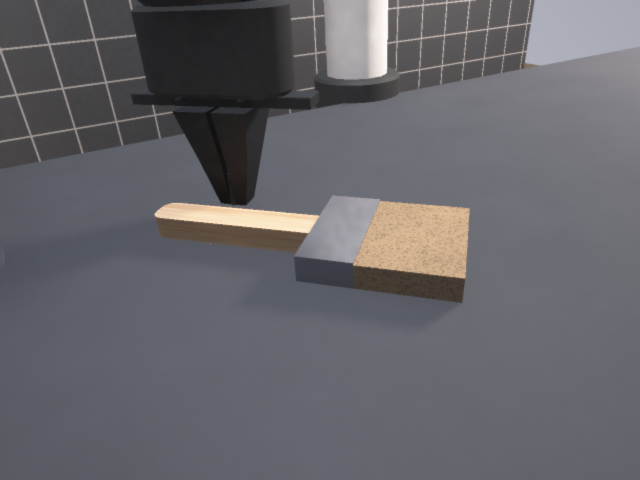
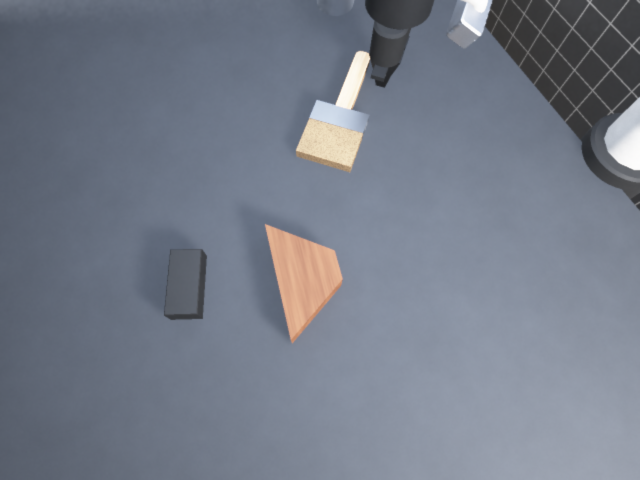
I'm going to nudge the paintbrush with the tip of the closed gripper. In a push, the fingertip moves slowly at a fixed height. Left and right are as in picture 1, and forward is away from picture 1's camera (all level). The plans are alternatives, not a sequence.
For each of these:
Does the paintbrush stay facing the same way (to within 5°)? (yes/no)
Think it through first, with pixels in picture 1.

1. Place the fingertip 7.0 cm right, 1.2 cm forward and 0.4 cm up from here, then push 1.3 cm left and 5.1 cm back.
Center of mass: [335, 236]
Path: [357, 181] to [339, 222]
The line of the push goes through the center of mass.
That leaves almost no lever to turn it.
Answer: yes

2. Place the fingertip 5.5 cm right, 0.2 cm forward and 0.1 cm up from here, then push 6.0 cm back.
Center of mass: [335, 236]
Path: [333, 193] to [335, 246]
The line of the push goes through the center of mass.
That leaves almost no lever to turn it.
Answer: yes

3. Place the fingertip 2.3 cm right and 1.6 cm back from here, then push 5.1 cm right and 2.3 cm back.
Center of mass: [335, 236]
Path: [274, 211] to [370, 227]
Looking along the push, its line passes 1.7 cm left of the center of mass.
Pushing on the left turns it clockwise.
Answer: no

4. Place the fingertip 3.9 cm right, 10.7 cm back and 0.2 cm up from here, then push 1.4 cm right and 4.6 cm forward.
Center of mass: [335, 236]
Path: [297, 311] to [331, 247]
Looking along the push, its line passes 0.1 cm right of the center of mass.
That leaves almost no lever to turn it.
Answer: yes

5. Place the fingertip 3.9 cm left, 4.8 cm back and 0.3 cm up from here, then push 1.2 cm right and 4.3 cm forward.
Center of mass: [335, 236]
Path: [142, 241] to [187, 202]
Looking along the push, its line passes 9.2 cm left of the center of mass.
Pushing on the left turns it clockwise.
Answer: no
